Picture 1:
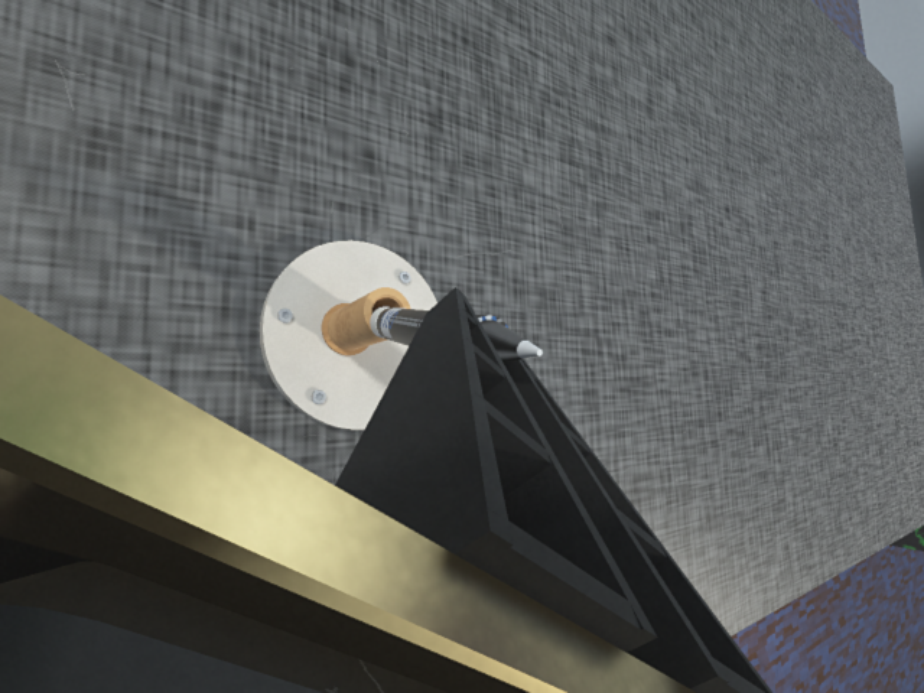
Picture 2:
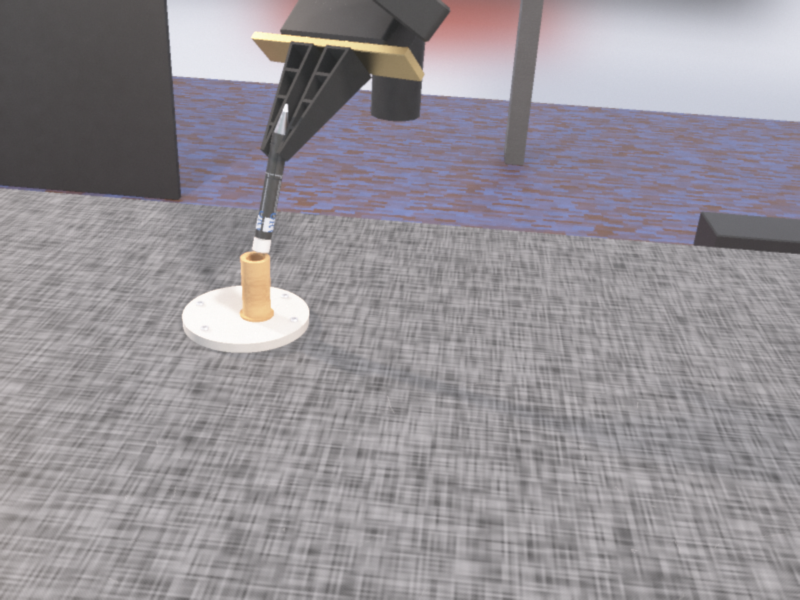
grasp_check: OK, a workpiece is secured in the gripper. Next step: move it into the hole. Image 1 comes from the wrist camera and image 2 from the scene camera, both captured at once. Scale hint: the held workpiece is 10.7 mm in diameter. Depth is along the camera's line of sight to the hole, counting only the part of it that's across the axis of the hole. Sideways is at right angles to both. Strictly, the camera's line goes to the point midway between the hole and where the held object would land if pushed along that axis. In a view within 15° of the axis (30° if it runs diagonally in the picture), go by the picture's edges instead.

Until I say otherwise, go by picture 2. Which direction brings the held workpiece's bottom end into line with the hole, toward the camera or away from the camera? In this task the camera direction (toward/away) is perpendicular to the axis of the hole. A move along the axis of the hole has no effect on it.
Toward

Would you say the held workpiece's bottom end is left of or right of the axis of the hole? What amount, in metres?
Right, 0.003 m

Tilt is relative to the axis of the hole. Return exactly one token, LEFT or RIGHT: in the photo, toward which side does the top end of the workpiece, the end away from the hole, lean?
RIGHT

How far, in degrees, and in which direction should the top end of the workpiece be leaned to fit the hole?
11° to the left

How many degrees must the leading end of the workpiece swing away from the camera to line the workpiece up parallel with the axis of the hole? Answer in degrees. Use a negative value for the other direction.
+10

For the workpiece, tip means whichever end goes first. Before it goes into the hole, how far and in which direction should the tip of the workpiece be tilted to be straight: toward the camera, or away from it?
10° away from the camera
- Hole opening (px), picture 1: [388, 312]
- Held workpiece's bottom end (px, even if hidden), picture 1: [384, 322]
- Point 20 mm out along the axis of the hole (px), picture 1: [415, 301]
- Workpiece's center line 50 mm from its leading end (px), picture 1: [440, 333]
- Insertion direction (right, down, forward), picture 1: [-0.55, 0.11, 0.83]
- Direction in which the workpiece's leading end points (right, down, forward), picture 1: [-0.42, -0.10, 0.90]
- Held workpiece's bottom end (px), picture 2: [260, 251]
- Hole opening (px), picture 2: [255, 257]
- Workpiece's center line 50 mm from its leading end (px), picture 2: [274, 174]
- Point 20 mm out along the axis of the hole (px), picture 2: [254, 227]
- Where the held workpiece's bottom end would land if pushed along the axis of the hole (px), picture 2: [260, 255]
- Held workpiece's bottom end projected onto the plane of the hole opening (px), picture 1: [381, 323]
